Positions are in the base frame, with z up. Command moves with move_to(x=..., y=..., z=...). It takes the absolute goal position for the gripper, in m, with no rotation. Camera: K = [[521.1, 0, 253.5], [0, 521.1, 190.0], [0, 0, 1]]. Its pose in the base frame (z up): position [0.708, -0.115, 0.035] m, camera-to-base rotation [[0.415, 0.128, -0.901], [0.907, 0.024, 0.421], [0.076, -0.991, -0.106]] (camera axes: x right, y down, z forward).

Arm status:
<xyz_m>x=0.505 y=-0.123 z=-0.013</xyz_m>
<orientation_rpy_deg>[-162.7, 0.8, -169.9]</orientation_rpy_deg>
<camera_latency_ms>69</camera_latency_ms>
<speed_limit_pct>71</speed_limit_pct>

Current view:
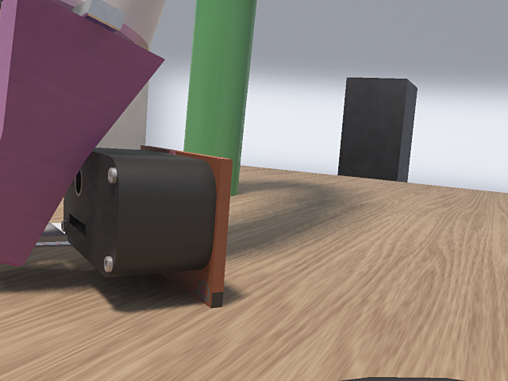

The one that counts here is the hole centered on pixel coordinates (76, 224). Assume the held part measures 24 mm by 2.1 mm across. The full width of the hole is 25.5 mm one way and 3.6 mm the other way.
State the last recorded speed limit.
71%
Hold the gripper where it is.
move_to(x=0.505, y=-0.123, z=-0.013)
